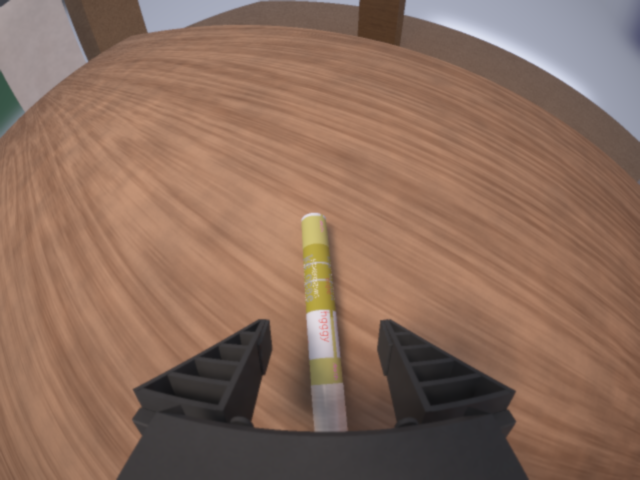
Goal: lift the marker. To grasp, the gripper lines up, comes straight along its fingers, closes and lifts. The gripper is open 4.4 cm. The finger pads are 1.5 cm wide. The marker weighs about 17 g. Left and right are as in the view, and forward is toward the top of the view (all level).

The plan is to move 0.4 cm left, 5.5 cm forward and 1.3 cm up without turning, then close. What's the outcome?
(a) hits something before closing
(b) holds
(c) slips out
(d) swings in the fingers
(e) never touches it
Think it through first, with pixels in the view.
Open fingertips: [266, 208] and [362, 208]
Their height above the table: 5.4 cm
Way in: clear.
Between the pads: nothing. They close 4.6 cm to the side of it.
Answer: e
